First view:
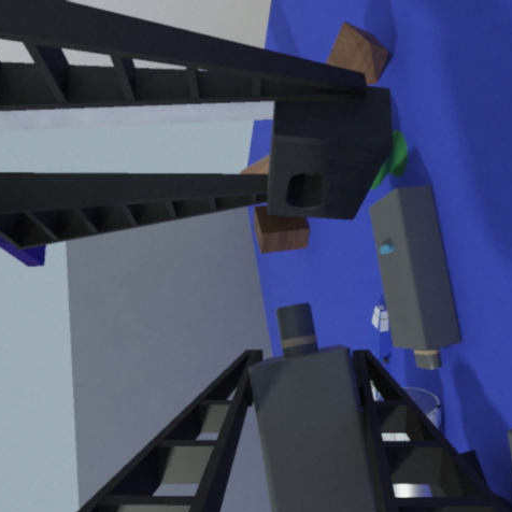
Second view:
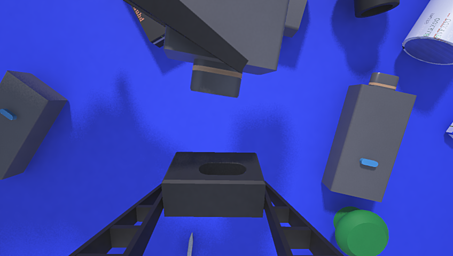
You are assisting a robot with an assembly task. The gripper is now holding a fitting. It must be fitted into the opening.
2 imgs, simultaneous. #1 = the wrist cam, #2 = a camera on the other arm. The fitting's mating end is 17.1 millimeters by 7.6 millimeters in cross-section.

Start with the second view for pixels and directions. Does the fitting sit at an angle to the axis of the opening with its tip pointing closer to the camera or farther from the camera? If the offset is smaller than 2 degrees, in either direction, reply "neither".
closer
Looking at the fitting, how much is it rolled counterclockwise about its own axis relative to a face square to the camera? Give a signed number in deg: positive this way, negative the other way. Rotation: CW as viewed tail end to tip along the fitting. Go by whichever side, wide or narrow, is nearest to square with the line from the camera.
7
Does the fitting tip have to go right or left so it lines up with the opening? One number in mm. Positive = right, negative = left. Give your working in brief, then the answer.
Tip at (214, 94), opening at (222, 168)
Gap along the axis ≈ 30.7 mm
Pushed straight in, it lands at (214, 172)
Its miss has a component of 7.8 px left
Scale that way ≈ 2.51 px/mm
Offset = 7.8 / 2.51 = 3.1 mm
So: 3.1
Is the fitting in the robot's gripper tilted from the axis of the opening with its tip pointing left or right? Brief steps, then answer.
Tip at (214, 94)
20 mm back along its center line: (223, 34)
If it were straight, that would be at (214, 31)
The difference has a component of 8.9 px right
At about 3.07 px/mm, that's 8.9 / 3.07 = 2.9 mm
Its tail end leans asin(2.9 / 20) = 8° that way, so its tip points left
So: left
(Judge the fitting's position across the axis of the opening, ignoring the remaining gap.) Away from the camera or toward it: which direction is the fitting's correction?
Away from the camera.
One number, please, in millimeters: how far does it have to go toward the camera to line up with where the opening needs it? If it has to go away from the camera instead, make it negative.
-2.8 mm
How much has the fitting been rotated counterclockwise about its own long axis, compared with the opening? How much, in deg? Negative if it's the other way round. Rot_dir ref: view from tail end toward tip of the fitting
9
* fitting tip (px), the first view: (293, 307)
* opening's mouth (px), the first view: (306, 192)
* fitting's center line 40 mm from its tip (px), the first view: (327, 495)
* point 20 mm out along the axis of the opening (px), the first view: (305, 266)
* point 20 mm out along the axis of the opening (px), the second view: (222, 121)
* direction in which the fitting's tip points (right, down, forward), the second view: [-0.15, 0.98, 0.12]
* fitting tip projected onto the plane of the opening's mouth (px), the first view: (296, 185)
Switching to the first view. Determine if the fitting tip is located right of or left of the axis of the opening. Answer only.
left
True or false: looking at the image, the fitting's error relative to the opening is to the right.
False
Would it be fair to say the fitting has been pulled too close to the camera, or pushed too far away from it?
pulled
